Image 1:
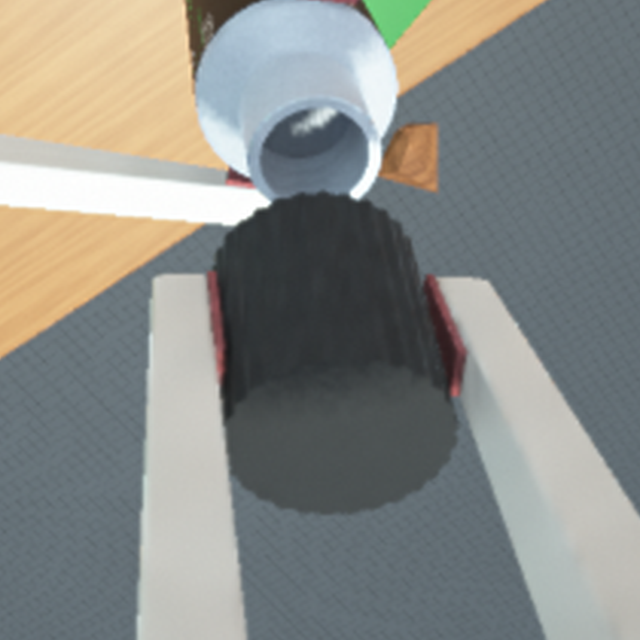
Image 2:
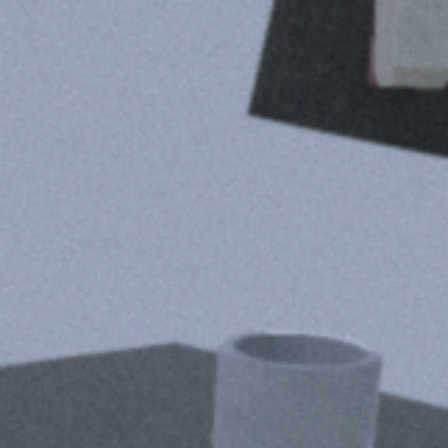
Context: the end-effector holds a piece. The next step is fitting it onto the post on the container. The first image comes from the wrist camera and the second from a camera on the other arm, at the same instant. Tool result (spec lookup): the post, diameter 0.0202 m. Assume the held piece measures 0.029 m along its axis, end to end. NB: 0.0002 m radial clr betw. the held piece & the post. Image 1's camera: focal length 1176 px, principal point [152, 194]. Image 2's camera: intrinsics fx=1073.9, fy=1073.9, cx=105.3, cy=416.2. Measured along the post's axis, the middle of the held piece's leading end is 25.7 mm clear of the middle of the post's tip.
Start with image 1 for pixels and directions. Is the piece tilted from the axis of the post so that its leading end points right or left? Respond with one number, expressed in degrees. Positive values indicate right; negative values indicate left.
+4
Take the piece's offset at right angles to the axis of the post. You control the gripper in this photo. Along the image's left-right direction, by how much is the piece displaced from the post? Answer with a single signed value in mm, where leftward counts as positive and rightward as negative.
+4 mm
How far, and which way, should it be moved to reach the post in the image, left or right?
4 mm right
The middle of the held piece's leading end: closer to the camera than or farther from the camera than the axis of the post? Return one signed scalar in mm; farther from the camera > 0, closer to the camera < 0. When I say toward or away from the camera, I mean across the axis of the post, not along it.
+3
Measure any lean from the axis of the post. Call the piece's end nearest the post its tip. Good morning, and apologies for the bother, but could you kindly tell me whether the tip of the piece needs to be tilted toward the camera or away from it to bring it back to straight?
Away
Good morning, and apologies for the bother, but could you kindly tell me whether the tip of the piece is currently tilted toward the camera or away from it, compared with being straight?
Toward
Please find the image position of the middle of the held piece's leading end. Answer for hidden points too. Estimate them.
[313, 271]
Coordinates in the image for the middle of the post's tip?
[314, 158]
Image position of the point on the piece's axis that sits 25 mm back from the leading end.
[335, 414]
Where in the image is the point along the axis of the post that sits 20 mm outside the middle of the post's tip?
[334, 224]
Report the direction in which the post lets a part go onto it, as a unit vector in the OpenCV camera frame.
[-0.01, -0.47, 0.88]
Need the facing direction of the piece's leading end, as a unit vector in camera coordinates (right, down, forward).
[0.01, -0.61, 0.79]
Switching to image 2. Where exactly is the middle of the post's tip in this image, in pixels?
[300, 348]
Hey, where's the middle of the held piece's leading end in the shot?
[359, 139]
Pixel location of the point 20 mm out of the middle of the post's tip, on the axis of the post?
[314, 185]
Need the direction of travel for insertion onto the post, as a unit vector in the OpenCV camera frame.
[-0.03, 0.95, 0.30]
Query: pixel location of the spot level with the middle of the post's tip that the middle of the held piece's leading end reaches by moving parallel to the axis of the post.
[338, 355]
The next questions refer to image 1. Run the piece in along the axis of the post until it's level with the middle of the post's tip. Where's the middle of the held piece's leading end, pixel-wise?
[291, 181]
